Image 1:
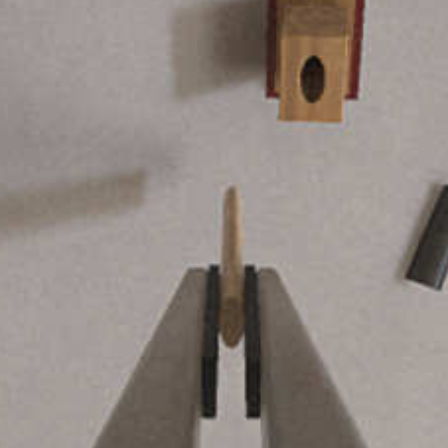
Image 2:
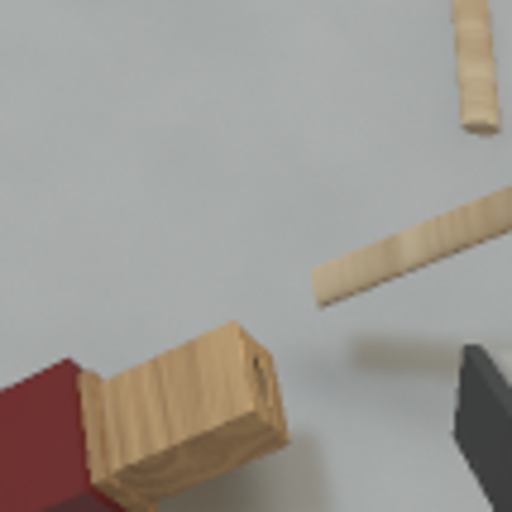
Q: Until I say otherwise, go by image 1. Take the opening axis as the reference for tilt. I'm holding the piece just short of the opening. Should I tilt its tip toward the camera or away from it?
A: Toward the camera.
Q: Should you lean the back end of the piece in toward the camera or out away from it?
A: away
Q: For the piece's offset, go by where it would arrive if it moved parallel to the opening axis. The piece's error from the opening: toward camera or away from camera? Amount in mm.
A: Away from camera, 27.0 mm.
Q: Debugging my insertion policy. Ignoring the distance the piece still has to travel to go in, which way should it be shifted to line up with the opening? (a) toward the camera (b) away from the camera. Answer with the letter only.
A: a
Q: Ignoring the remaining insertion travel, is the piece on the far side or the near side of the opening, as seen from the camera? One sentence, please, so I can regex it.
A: It is on the far side.
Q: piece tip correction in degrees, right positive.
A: 4.2
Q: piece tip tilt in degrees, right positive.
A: -4.2
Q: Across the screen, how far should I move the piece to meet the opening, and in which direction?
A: 12.5 mm to the right
